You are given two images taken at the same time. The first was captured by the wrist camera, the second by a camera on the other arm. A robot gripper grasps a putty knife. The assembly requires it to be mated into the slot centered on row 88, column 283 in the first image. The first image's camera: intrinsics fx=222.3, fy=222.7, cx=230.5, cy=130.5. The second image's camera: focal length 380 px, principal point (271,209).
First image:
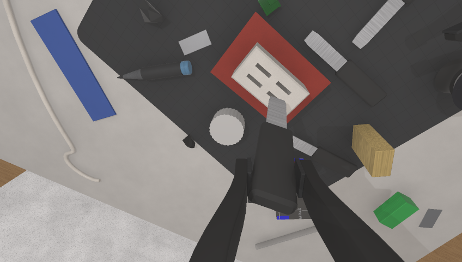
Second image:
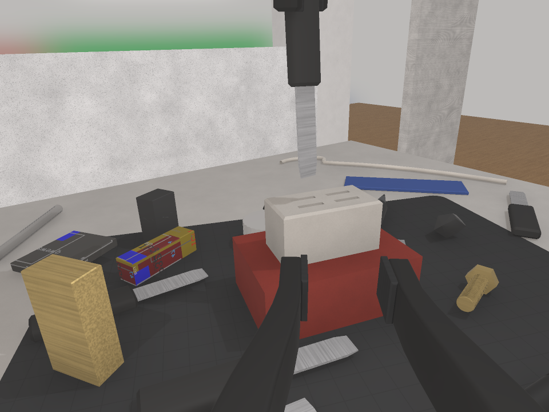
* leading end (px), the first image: (277,98)
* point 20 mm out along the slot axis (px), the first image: (285,94)
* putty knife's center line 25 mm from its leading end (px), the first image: (277,110)
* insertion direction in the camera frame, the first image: [0.12, -0.45, 0.88]
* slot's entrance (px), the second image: (310,205)
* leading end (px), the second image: (308,176)
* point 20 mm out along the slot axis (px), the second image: (311,176)
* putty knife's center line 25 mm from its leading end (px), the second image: (306,138)
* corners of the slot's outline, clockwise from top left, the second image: (297,206), (322,202), (324,204), (299,208)
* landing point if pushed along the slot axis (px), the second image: (308,200)
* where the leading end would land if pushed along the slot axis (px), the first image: (276,93)
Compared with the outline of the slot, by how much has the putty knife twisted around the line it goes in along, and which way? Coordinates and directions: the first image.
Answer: Anticlockwise, 22.5°.
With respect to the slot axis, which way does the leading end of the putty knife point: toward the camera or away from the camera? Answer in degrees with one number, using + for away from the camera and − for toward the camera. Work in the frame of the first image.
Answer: -3.2
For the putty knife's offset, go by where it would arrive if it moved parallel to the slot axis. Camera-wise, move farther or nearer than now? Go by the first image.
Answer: Nearer
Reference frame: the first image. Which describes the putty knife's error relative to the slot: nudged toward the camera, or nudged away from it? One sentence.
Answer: It's nudged away from the camera.
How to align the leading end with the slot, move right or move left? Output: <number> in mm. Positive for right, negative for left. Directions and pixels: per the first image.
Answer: +8
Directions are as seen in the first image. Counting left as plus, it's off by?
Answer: 8 mm
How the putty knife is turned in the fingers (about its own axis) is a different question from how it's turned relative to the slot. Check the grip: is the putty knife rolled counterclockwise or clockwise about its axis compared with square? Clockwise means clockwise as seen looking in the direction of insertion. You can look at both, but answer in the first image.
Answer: clockwise
